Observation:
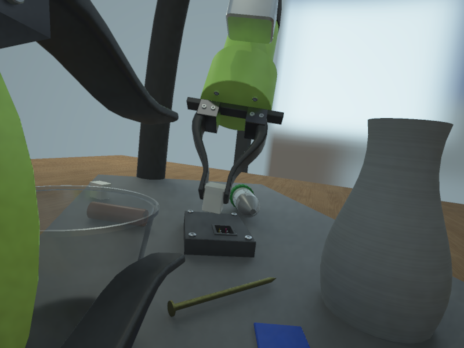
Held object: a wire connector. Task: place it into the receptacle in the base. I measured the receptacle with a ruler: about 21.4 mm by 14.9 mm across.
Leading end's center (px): [212, 209]
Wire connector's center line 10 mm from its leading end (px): [214, 197]
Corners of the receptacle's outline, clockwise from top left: [214, 224], [230, 225], [234, 233], [216, 232]
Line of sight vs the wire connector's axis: 76°
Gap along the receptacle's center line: 0.022 m
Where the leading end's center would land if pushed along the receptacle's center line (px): [210, 236]
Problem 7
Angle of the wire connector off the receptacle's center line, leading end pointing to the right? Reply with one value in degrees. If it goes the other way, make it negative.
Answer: -4
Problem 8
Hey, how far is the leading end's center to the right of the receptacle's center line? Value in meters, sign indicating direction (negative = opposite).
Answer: -0.011
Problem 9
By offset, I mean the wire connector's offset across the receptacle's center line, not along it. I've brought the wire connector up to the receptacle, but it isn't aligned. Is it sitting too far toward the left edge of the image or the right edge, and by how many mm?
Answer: The left edge, 11 mm
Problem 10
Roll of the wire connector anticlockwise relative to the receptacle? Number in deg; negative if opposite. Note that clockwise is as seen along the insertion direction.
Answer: -15
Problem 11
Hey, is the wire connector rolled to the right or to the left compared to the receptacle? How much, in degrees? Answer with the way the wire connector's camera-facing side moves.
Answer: Left, 15°
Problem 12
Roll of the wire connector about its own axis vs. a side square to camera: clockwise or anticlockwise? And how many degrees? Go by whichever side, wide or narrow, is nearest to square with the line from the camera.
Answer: Clockwise, 7°
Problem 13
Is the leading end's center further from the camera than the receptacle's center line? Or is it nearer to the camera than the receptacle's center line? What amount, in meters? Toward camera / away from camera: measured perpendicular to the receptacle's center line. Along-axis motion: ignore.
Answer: Unclear from this view: probably between 0.032 m nearer and 0.020 m nearer. A closer look or another angle would help.
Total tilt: 4°
